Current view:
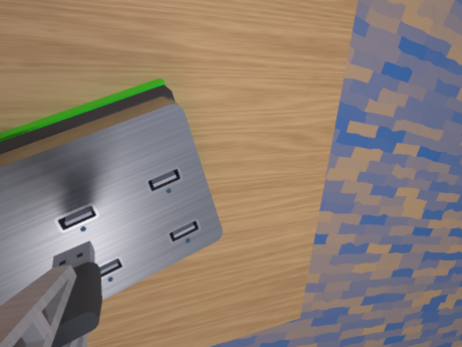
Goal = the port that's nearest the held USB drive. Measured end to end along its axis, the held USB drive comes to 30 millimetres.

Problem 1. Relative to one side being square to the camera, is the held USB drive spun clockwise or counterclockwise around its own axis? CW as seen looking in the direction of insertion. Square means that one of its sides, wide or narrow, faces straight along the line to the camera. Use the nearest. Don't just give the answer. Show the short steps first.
Across its leading end, its midline runs from (55, 260) to (92, 244)
Square to the camera, that would run from (54, 255) to (93, 250)
So it's rolled about 23° counterclockwise
Final answer: Counterclockwise
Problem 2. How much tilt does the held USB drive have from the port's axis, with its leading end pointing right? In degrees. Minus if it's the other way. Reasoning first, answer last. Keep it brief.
Leading end at (74, 252)
30 mm back along its center line: (69, 330)
If it were straight, that would be at (67, 332)
The difference has a component of 2.9 px right
At about 4.47 px/mm, that's 2.9 / 4.47 = 0.6 mm
Its back end leans asin(0.6 / 30) = 1° that way, so its leading end points left
Final answer: -1
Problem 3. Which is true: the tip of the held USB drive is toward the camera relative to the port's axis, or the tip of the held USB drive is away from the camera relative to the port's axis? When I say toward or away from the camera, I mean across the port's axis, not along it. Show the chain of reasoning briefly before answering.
Leading end at (74, 252), port at (77, 217)
Gap along the axis ≈ 13.2 mm
Pushed straight in, it lands at (76, 229)
Its miss has a component of 11.8 px away from the camera
Scale that way ≈ 2.37 px/mm
Offset = 11.8 / 2.37 = 5.0 mm
Final answer: Away
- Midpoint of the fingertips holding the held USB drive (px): (72, 286)
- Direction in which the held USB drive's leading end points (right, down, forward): [-0.38, -0.25, 0.89]
